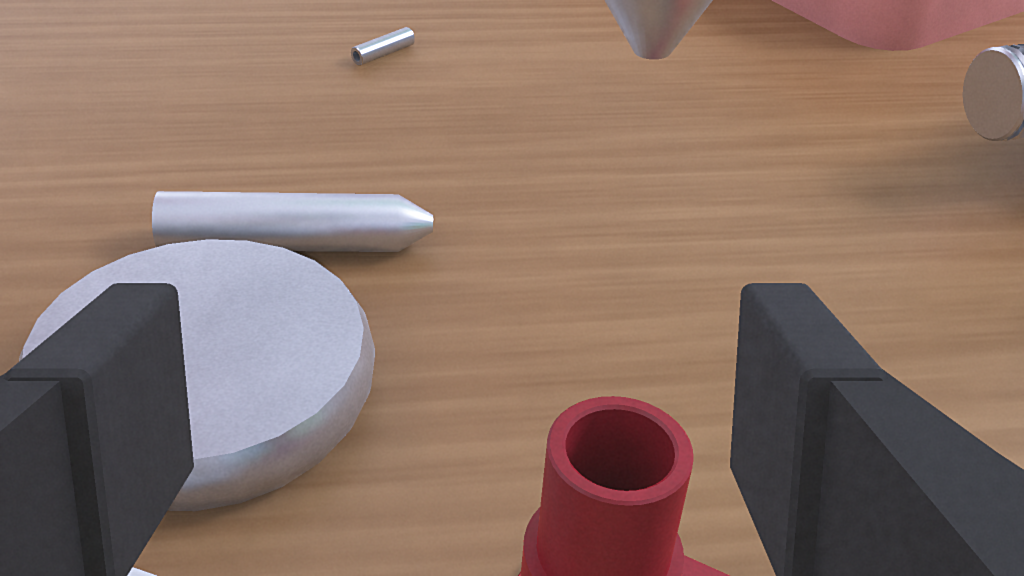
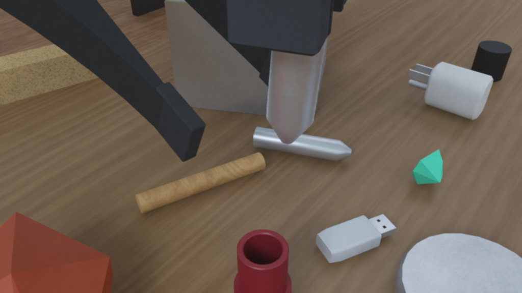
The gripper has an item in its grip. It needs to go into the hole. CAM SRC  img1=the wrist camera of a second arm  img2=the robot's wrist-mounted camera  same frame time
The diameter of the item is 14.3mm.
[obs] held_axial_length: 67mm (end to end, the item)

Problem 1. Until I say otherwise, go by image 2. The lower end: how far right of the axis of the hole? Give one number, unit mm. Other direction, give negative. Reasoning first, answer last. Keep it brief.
Lower end at [287, 140], hole at [262, 248]
Gap along the axis ≈ 56.1 mm
Pushed straight in, it lands at [282, 257]
Its miss has a component of 19.5 px right
Scale that way ≈ 2.57 px/mm
Offset = 19.5 / 2.57 = 7.6 mm
Answer: 7.6
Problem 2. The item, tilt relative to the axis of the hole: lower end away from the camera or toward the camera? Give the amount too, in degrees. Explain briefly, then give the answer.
Lower end at [287, 140]
20 mm back along its center line: [293, 83]
If it were straight, that would be at [289, 83]
The difference has a component of 0.4 px away from the camera
At about 1.72 px/mm, that's 0.4 / 1.72 = 0.2 mm
Its tail end leans asin(0.2 / 20) = 1° that way, so its lower end points toward the camera
Answer: Toward, 1°
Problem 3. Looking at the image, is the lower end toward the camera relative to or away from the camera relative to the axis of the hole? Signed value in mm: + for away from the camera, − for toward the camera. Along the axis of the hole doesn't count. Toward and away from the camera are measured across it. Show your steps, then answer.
Image 2: lower end at [287, 140], hole at [262, 248]
Image 1: lower end at [652, 51], hole at [620, 446]
Let g be the gap along the axis, d the offset away from image 2's camera, and s the offset to the right in image 2
s ≈ 7.6 mm
In image 2 it looks 32.8 mm out along the axis: 0.65 g + 0.76 d - 0.02 s = 32.8
In image 1 it looks 44.5 mm out along the axis: 0.69 g - 0.59 d + 0.42 s = 44.5
Solving: g = 56.0 mm, d = -4.5 mm
Answer: -4.5
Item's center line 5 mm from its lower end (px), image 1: [655, 9]
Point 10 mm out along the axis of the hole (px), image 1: [628, 394]
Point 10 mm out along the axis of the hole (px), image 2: [262, 230]
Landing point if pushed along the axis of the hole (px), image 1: [601, 402]
